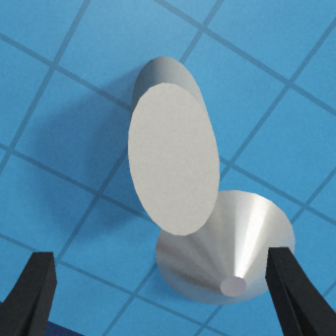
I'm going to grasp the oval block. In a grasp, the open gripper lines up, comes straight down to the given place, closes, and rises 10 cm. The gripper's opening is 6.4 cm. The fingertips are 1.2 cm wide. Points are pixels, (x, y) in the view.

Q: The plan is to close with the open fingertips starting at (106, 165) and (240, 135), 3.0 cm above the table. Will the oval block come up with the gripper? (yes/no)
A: yes
